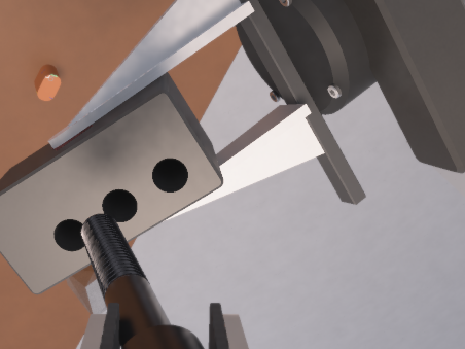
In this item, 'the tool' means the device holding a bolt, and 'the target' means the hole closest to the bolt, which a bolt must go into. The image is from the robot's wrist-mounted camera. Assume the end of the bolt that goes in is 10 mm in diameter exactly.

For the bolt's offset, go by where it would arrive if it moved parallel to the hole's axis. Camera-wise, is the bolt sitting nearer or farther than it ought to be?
nearer
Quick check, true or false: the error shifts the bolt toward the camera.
True
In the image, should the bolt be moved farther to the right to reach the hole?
Yes
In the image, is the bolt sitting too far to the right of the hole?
No
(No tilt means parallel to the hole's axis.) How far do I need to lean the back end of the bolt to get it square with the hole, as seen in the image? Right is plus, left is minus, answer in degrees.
-15°
